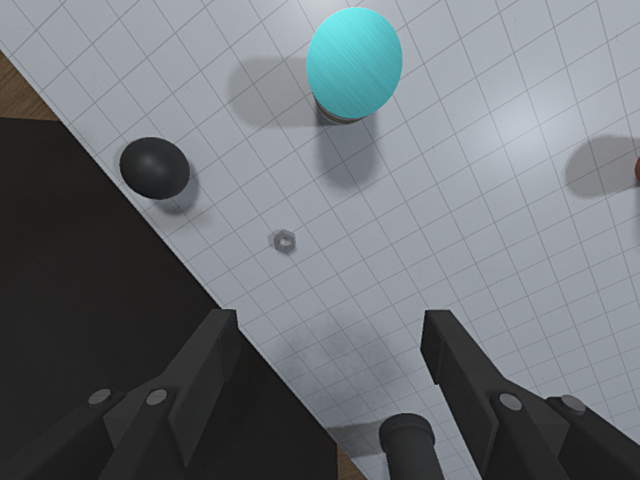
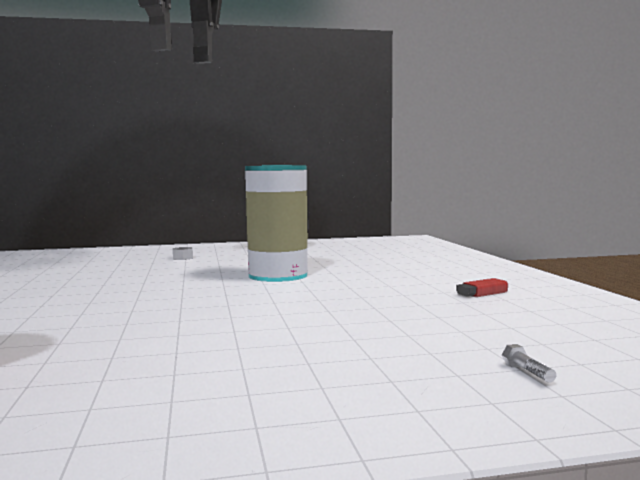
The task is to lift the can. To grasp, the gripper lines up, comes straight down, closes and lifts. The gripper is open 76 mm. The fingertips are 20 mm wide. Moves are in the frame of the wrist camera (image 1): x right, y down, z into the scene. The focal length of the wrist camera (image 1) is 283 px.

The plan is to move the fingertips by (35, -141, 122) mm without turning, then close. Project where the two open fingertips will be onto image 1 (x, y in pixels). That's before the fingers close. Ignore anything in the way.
(320, 118) and (410, 116)

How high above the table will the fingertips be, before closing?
84 mm

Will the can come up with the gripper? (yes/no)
no

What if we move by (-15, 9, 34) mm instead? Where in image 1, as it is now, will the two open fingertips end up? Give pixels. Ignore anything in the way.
(230, 326) and (371, 326)

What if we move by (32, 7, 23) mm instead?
(316, 329) and (471, 330)

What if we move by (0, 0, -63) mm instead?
(149, 429) and (540, 435)

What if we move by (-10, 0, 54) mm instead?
(248, 301) and (373, 301)
